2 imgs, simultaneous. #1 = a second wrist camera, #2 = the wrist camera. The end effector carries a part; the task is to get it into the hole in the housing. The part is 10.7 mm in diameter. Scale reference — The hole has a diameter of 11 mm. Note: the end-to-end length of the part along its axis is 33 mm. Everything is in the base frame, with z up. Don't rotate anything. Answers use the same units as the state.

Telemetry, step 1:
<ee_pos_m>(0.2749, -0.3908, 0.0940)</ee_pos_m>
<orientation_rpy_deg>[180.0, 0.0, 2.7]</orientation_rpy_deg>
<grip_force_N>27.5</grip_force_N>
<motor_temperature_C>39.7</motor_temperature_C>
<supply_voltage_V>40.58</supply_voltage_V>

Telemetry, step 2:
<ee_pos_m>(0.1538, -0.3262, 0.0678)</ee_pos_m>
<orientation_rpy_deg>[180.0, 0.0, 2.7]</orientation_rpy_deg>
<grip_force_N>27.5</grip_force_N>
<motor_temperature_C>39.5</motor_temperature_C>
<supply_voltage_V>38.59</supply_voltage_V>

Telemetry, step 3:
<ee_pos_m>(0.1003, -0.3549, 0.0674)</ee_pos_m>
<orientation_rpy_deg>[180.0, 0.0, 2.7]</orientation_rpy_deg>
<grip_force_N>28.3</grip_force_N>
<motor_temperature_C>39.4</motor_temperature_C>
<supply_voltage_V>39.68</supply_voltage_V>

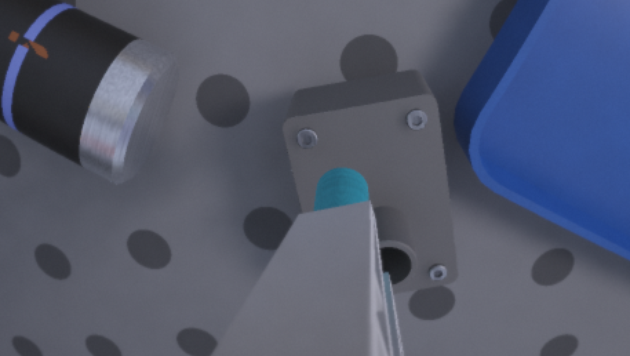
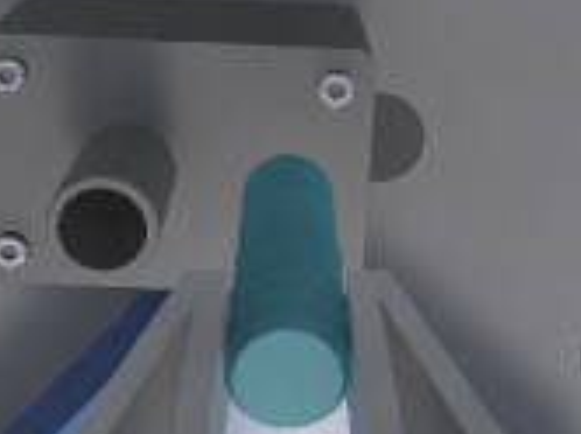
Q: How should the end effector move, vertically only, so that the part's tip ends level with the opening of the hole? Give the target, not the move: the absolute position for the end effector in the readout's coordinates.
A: (0.1003, -0.3549, 0.0663)
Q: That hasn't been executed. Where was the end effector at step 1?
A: (0.2749, -0.3908, 0.0940)
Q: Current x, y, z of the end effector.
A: (0.1003, -0.3549, 0.0674)
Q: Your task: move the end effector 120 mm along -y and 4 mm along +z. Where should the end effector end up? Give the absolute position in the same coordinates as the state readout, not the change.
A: (0.1003, -0.4749, 0.0714)
